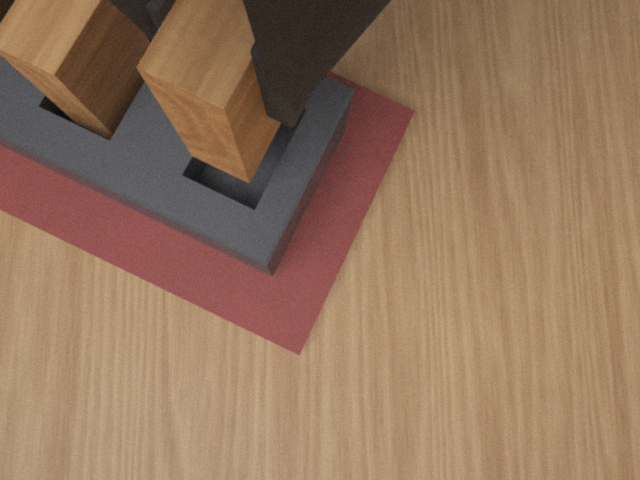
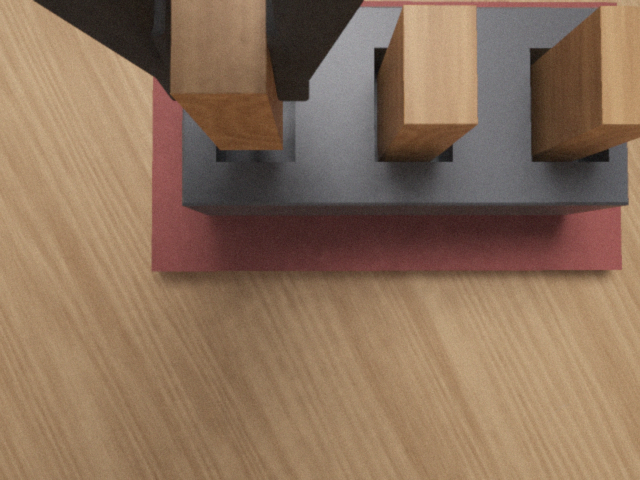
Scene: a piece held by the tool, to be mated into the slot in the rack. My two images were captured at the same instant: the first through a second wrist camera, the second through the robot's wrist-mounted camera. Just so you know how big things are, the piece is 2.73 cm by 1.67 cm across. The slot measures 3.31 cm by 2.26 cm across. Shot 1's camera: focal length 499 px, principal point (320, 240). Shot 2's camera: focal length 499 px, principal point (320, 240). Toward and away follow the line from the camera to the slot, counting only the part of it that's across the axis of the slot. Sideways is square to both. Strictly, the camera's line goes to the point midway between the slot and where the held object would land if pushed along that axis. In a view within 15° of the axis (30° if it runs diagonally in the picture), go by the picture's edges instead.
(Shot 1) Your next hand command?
It's lined up and straight, so guide it straight in.
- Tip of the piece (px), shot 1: (244, 125)
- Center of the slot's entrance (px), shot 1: (245, 141)
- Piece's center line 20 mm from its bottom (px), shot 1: (235, 91)
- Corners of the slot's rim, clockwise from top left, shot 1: (236, 76), (306, 109), (254, 210), (181, 175)
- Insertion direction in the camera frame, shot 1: [-0.05, 0.16, 0.99]
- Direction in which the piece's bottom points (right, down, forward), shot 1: [-0.05, 0.16, 0.99]
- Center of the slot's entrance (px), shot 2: (255, 104)
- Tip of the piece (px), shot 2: (251, 99)
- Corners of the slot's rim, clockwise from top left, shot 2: (216, 46), (295, 47), (295, 162), (216, 162)
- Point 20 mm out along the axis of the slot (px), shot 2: (246, 79)
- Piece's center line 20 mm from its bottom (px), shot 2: (240, 71)
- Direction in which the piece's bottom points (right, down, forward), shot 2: [-0.01, 0.03, 1.00]
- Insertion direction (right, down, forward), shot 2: [-0.02, 0.03, 1.00]
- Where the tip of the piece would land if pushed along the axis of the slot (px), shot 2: (255, 109)
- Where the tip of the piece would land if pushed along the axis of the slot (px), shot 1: (247, 137)
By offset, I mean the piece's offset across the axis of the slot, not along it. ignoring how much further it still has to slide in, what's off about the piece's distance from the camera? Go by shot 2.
it's too close
